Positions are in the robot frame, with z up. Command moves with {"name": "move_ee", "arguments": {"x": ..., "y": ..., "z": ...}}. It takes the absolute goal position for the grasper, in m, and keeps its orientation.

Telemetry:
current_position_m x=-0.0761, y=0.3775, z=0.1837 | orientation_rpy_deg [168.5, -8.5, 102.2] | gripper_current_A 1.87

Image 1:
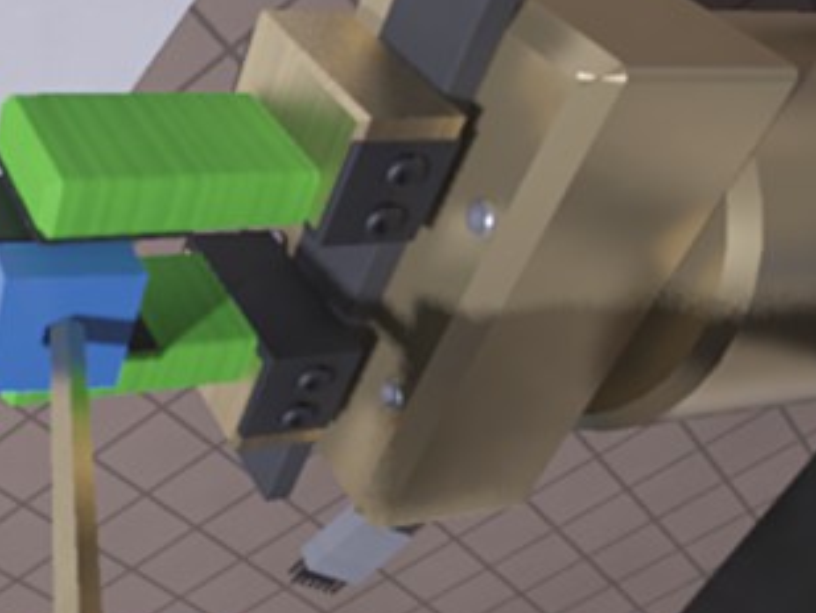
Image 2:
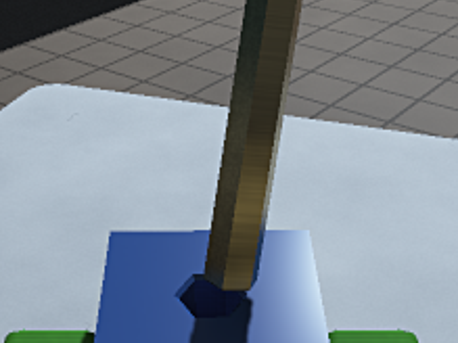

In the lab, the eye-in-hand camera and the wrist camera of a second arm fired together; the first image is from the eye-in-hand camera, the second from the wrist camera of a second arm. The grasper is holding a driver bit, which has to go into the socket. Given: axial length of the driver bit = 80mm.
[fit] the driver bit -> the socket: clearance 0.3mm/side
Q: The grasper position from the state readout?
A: x=-0.0761, y=0.3775, z=0.1837

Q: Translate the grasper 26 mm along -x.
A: {"name": "move_ee", "arguments": {"x": -0.1021, "y": 0.3775, "z": 0.1837}}
